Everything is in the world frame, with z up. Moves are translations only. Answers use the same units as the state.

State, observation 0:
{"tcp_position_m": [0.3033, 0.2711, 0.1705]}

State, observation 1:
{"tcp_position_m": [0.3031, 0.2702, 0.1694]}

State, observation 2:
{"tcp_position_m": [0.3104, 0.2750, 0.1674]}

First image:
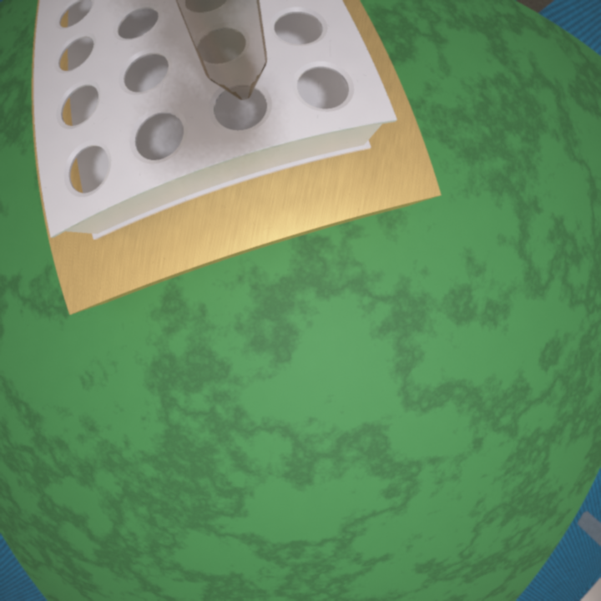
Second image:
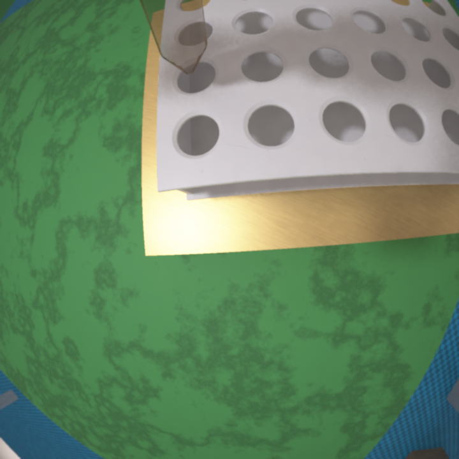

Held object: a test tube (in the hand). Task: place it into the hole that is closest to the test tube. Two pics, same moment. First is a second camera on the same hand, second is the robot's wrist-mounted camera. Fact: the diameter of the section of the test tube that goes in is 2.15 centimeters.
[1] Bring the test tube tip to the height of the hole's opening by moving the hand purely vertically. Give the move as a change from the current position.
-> [0.0000, 0.0000, -0.0084]

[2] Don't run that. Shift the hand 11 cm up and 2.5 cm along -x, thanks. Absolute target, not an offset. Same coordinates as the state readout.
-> [0.2854, 0.2750, 0.2774]

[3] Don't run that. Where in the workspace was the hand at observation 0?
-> [0.3033, 0.2711, 0.1705]
